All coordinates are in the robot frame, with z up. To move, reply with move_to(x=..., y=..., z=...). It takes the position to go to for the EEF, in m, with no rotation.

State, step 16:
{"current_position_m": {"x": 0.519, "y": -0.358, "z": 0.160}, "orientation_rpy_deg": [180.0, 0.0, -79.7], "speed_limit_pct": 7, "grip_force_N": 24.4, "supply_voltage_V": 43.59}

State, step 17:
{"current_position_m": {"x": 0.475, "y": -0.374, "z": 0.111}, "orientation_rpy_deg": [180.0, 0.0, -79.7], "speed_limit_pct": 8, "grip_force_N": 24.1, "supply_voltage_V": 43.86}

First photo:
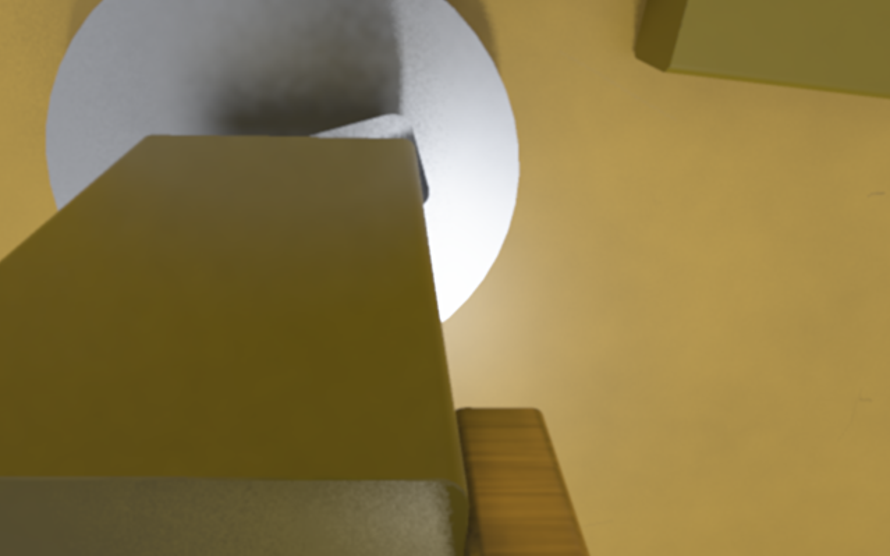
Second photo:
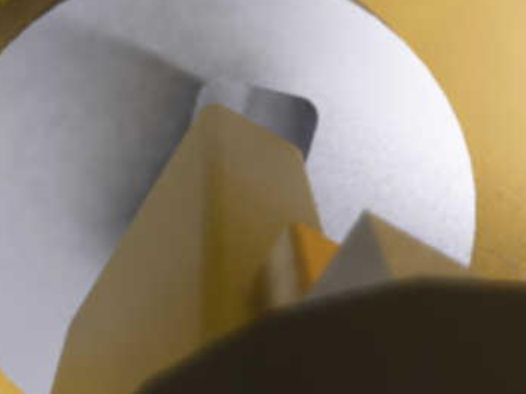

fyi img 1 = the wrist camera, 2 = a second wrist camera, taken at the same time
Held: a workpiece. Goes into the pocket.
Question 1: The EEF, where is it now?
{"x": 0.475, "y": -0.374, "z": 0.111}
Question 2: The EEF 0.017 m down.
move_to(x=0.475, y=-0.374, z=0.094)
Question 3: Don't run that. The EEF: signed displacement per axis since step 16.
{"x": -0.044, "y": -0.016, "z": -0.049}
